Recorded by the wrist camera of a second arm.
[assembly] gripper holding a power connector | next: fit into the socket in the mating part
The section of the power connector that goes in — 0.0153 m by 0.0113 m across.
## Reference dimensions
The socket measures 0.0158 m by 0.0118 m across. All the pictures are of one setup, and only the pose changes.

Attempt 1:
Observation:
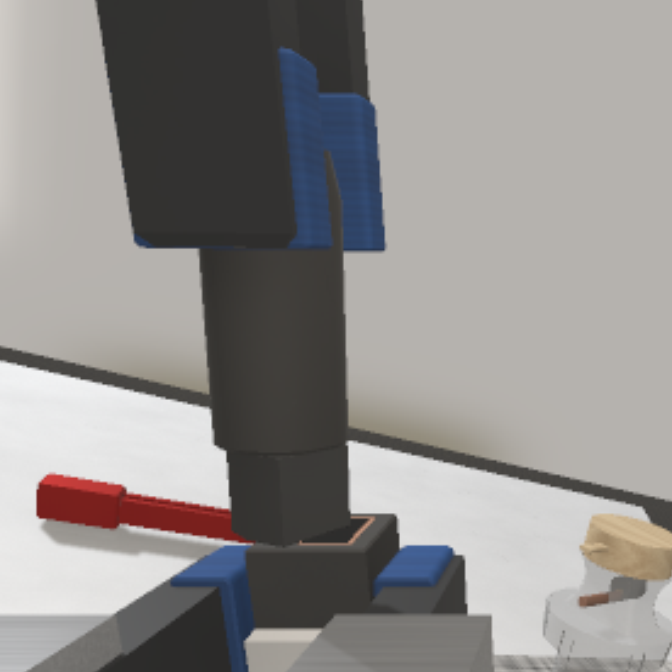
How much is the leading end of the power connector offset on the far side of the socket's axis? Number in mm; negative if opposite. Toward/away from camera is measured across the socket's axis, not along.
-20.1
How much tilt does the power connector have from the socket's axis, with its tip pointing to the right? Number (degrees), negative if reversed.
-4
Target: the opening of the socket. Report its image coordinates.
(325, 530)
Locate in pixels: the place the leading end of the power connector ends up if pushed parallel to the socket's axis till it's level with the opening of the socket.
(292, 566)

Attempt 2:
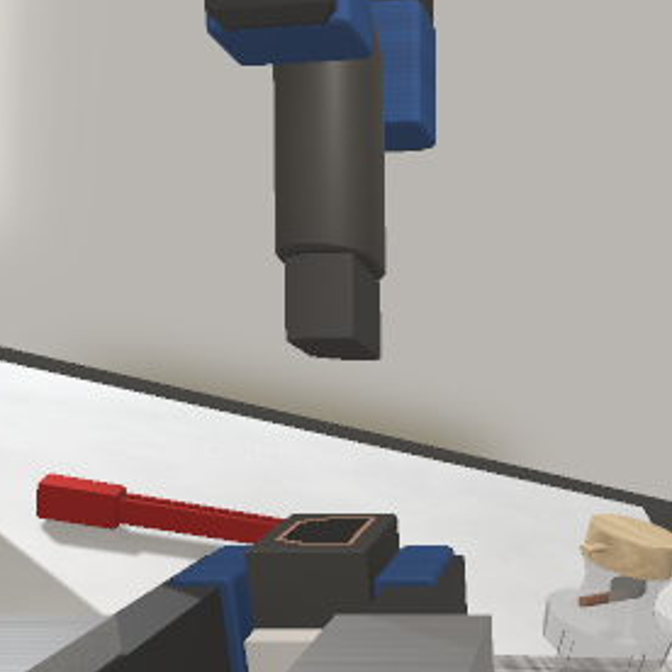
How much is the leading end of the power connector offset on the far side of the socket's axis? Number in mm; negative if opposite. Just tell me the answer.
-2.2
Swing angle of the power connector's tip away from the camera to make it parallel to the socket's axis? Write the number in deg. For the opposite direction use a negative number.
16
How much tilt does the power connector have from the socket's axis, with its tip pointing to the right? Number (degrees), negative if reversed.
-6
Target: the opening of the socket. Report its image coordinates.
(325, 530)
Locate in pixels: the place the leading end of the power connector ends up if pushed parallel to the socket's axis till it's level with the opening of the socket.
(351, 531)
